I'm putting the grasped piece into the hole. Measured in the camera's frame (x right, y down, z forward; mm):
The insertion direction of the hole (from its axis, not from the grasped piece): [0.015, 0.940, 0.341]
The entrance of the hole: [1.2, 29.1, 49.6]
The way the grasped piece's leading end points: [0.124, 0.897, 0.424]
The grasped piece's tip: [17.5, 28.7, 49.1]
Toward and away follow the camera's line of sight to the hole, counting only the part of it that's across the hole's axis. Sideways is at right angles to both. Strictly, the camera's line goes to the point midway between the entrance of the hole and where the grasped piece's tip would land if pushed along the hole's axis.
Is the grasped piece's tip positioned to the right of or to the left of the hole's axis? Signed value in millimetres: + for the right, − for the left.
16

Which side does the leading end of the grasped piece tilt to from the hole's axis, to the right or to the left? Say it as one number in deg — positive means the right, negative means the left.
5

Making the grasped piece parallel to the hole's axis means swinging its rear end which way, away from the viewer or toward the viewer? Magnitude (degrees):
away, 7°
